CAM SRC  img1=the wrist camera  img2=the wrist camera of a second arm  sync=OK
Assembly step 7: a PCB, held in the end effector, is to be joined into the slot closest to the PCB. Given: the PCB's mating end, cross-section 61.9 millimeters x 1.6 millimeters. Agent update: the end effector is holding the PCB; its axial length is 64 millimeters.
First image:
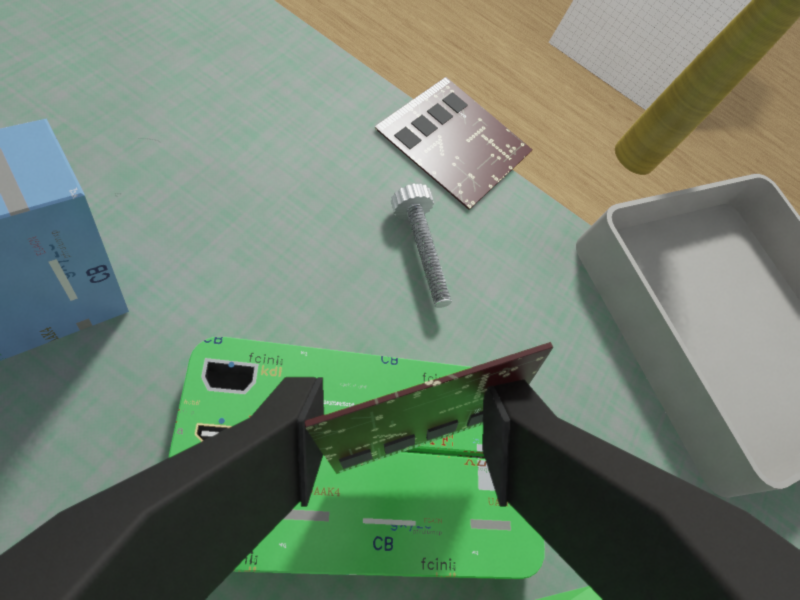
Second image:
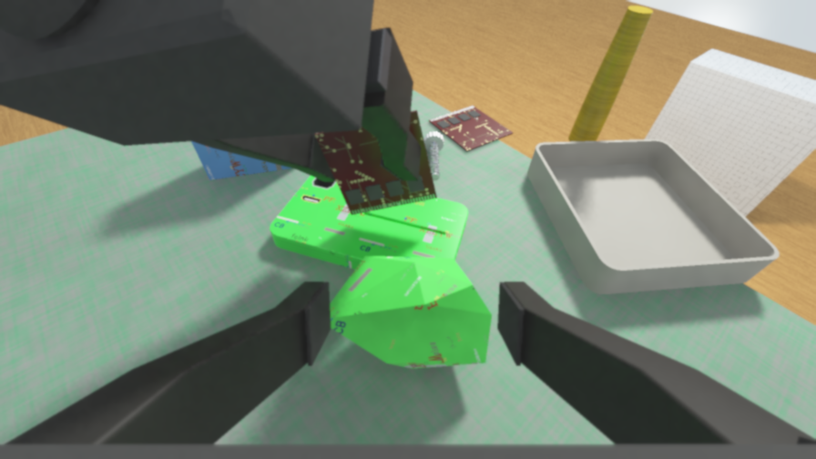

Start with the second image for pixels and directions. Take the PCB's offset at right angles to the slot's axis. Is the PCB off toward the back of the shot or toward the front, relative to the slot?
Toward the back
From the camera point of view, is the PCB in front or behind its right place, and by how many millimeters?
Behind, 2.0 mm
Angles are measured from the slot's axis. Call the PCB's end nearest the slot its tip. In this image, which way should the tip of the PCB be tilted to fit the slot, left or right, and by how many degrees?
Left, 15.0 degrees
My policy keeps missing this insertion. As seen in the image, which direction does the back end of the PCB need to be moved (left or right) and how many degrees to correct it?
Right, 15.0 degrees
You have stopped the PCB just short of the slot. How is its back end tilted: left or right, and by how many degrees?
Left, 15.0°
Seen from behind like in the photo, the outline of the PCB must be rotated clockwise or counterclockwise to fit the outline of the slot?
clockwise
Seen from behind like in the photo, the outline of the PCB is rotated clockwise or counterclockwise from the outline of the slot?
counterclockwise
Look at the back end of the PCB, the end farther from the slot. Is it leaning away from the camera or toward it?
Away
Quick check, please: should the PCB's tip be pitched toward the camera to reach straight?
No
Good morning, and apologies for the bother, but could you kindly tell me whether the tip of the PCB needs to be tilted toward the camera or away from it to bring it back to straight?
Away
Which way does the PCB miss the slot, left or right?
left
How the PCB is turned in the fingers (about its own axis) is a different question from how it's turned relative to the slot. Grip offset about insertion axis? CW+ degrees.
-18.5°
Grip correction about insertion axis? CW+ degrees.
+18.5°
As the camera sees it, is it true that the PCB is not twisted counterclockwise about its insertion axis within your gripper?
No
